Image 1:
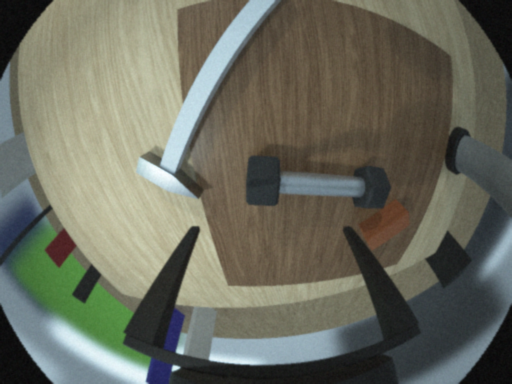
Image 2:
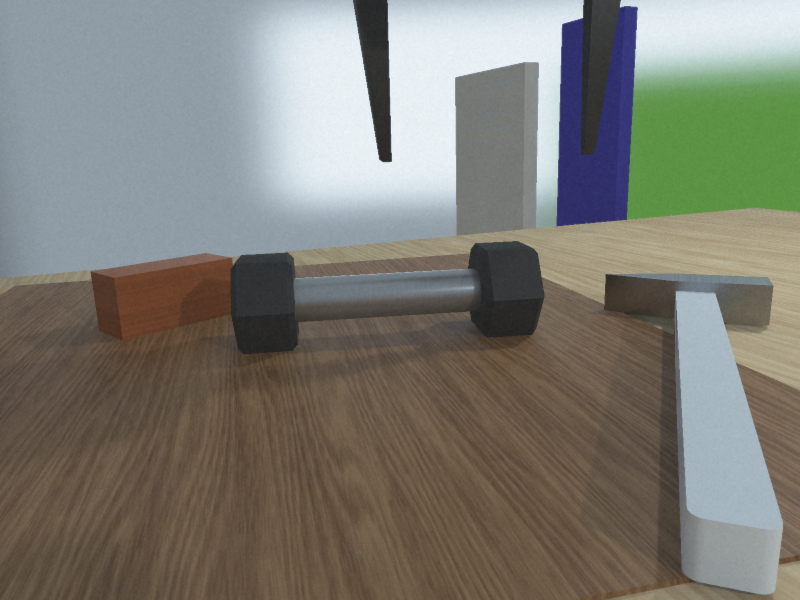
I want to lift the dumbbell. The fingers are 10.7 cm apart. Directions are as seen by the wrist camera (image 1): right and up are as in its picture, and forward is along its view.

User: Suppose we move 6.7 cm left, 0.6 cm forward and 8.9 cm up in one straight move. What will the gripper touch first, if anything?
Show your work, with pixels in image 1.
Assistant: Path of the gripper's tip: (273, 230) to (188, 115)
Height above the table: 9.6 cm to 4.9 cm
Nothing is in the way.
Answer: Nothing
